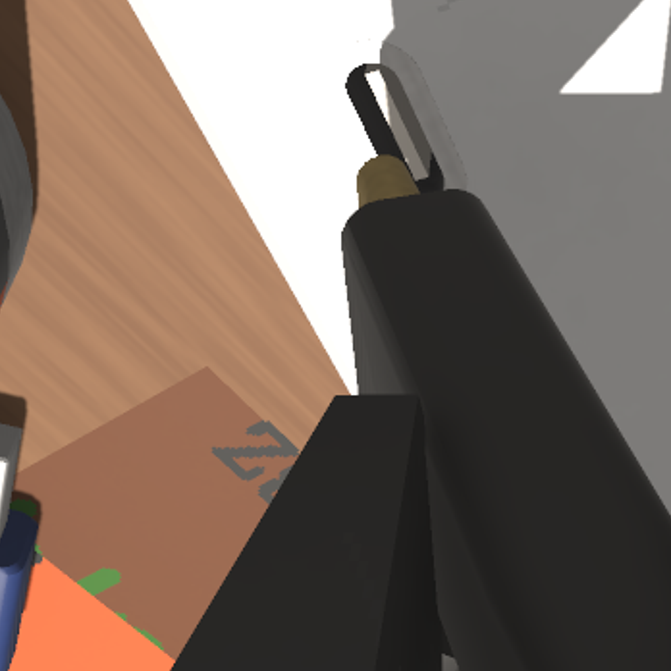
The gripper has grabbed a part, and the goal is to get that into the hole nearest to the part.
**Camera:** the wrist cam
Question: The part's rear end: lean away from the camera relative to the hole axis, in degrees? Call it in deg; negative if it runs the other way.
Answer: -9
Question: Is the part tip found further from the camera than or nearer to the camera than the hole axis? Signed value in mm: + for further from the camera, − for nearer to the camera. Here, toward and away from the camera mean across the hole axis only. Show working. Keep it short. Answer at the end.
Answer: Leading end at [386, 231], hole at [396, 134]
Gap along the axis ≈ 7.1 mm
Pushed straight in, it lands at [398, 155]
Its miss has a component of 19.9 px further from the camera
Scale that way ≈ 16.66 px/mm
Offset = 19.9 / 16.66 = 1.2 mm
Final answer: 1.2
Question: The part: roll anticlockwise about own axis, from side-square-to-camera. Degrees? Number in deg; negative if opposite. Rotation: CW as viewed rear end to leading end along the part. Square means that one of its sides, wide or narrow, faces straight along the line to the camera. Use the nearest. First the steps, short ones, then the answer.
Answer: Across its leading end, its midline runs from [361, 235] to [412, 227]
Square to the camera, that would run from [362, 242] to [410, 220]
So it's rolled about 17° clockwise
Final answer: -17
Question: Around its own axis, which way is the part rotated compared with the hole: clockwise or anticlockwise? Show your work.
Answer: Across its leading end, its midline runs from [361, 235] to [412, 227]
Matched to the hole, that would run from [363, 242] to [410, 220]
So it's rolled about 19° clockwise
Final answer: Clockwise
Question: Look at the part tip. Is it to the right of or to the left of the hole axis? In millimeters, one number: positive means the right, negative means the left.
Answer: 0.3
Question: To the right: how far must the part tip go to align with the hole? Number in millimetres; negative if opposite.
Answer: -0.3
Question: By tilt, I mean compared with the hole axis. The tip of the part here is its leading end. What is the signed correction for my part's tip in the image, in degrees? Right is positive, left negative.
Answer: 16°
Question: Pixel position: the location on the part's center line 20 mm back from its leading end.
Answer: [497, 467]
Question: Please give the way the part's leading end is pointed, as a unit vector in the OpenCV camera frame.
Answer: [-0.34, -0.51, 0.79]
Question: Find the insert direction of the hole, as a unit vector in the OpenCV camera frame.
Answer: [-0.04, -0.62, 0.78]
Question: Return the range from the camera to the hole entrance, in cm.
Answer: 8.0 cm
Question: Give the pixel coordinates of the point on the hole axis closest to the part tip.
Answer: [384, 210]
